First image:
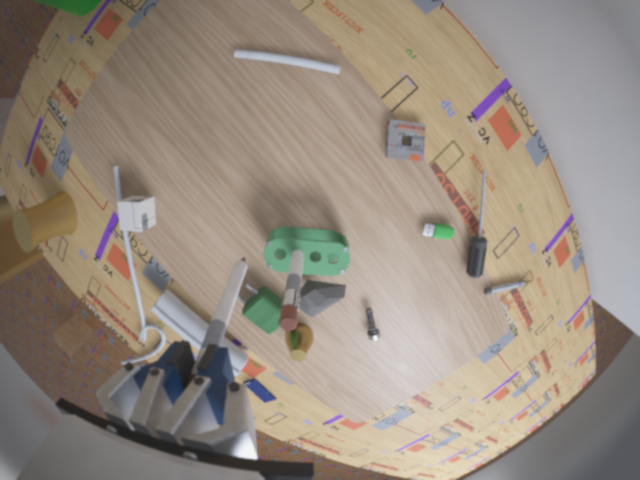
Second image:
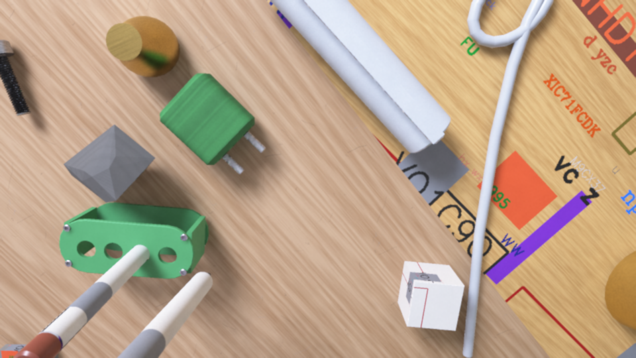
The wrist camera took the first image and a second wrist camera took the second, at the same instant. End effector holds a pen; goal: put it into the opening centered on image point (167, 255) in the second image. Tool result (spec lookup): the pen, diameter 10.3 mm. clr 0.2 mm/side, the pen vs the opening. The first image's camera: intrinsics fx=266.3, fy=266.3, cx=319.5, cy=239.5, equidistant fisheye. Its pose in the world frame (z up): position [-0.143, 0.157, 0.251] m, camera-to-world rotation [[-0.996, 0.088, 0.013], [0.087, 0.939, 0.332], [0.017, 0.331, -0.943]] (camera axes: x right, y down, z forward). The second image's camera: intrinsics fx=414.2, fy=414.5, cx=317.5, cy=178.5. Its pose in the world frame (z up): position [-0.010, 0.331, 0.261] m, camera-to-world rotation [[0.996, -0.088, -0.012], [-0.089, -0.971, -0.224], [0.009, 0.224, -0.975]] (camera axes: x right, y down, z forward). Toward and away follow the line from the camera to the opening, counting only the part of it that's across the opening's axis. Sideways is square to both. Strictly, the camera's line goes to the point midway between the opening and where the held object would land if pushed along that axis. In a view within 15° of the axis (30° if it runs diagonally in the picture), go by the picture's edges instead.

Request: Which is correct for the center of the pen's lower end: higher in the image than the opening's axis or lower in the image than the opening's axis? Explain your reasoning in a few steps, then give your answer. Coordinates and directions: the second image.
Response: Leading end at (209,273), opening at (167,255)
Gap along the axis ≈ 16.1 mm
Pushed straight in, it lands at (216,261)
Its miss has a component of 5.9 px toward the bottom of the picture
Scale that way ≈ 1.61 px/mm
Offset = 5.9 / 1.61 = 3.7 mm
Final answer: Lower
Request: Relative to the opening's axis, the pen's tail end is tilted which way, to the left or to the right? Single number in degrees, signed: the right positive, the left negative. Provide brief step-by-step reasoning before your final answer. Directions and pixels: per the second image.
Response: Leading end at (209,273)
50 mm back along its center line: (178,310)
If it were straight, that would be at (180,326)
The difference has a component of 1.3 px to the left
At about 2.36 px/mm, that's 1.3 / 2.36 = 0.6 mm
Its tail end leans asin(0.6 / 50) = 1° that way, so its leading end points to the right
Final answer: -1
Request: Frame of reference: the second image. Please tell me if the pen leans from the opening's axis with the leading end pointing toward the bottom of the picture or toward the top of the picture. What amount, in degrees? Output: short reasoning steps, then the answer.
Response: Leading end at (209,273)
50 mm back along its center line: (178,310)
If it were straight, that would be at (180,326)
The difference has a component of 15.0 px toward the top of the picture
At about 2.12 px/mm, that's 15.0 / 2.12 = 7.1 mm
Its tail end leans asin(7.1 / 50) = 8° that way, so its leading end points toward the bottom of the picture
Final answer: 8° down
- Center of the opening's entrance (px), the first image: (280,254)
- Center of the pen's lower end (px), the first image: (244,257)
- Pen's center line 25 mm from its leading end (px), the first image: (237,274)
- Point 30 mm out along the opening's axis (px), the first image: (275,268)
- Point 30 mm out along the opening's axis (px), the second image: (147,279)
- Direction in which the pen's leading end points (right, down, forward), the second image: [0.00, -0.08, 1.00]
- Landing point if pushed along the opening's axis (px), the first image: (248,250)
